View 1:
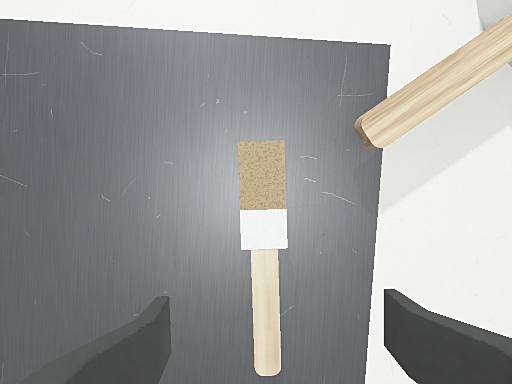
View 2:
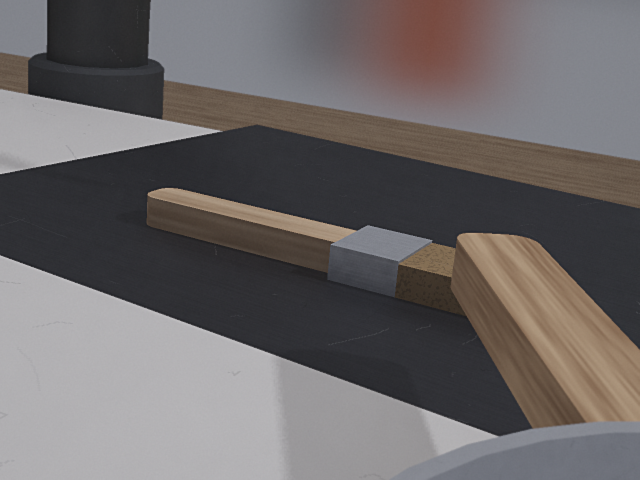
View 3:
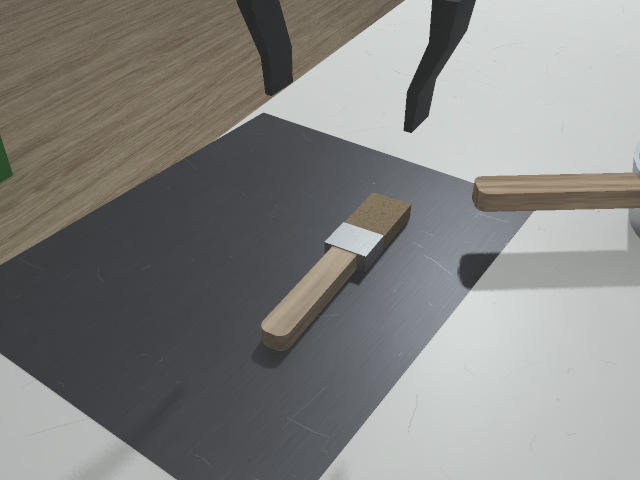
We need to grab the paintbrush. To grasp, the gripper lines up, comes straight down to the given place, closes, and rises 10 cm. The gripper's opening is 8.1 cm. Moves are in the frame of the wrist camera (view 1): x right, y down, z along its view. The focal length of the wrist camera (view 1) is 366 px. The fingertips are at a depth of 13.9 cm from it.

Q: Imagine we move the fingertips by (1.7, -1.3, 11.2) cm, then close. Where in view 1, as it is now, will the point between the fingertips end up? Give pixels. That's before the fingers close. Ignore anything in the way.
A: (292, 244)

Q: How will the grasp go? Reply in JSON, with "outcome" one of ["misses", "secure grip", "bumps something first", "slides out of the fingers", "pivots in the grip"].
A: {"outcome": "secure grip"}
